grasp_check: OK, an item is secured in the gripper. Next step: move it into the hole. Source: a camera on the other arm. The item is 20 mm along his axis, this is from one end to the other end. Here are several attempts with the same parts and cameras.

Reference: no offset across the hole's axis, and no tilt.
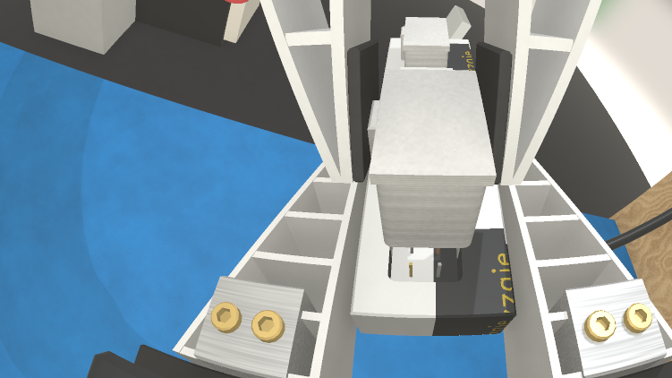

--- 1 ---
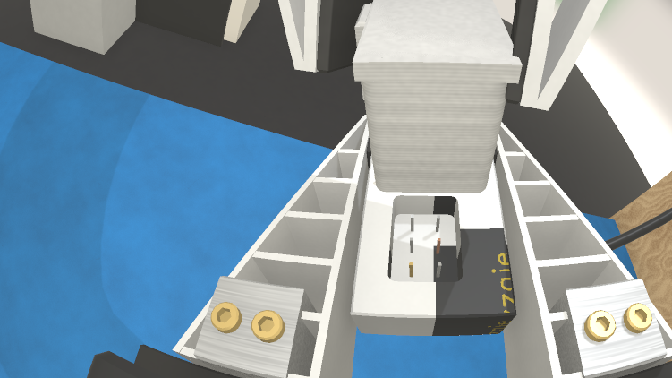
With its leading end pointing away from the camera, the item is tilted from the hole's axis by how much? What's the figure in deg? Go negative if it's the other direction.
0.1
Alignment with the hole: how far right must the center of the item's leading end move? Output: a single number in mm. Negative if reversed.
0.0
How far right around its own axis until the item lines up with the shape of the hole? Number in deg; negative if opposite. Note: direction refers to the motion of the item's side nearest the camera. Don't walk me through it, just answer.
0.0
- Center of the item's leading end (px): x=430, y=137

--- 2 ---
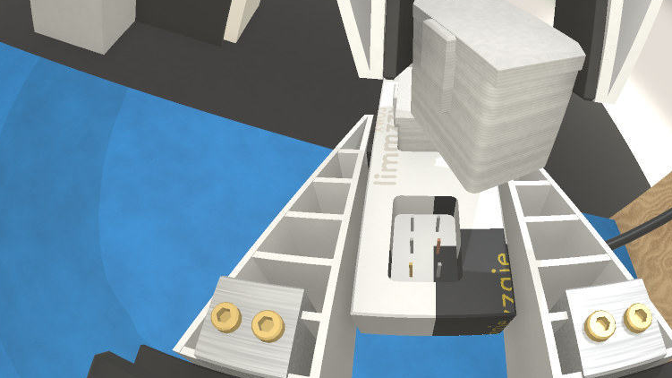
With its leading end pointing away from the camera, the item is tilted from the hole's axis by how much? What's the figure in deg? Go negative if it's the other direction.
-3.1
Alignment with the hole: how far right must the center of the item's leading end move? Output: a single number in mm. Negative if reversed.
-6.8
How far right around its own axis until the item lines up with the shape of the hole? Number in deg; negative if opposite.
-25.1
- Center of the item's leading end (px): x=474, y=136

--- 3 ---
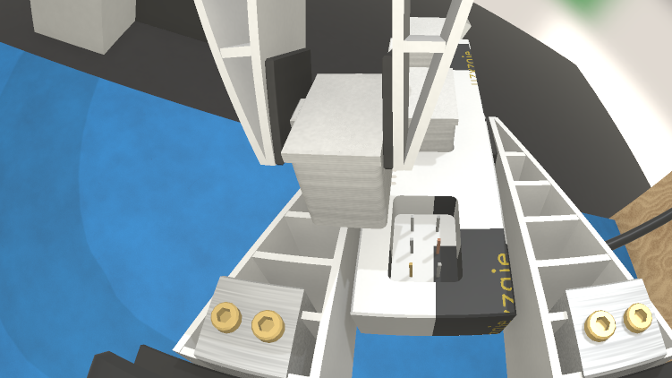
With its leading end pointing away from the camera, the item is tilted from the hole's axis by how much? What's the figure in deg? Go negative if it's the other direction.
-2.6
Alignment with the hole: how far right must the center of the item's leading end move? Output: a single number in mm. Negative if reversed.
13.6
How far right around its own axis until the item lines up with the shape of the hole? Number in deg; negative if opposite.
0.3
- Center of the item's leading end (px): x=355, y=185

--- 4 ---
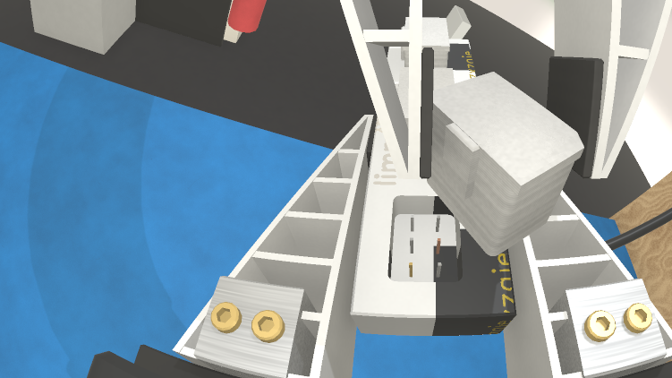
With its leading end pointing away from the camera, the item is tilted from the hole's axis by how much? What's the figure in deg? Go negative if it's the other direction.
-2.8
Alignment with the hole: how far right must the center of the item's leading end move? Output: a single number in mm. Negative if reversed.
-10.8
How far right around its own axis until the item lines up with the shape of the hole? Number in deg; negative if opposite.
-31.9
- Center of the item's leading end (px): x=486, y=200
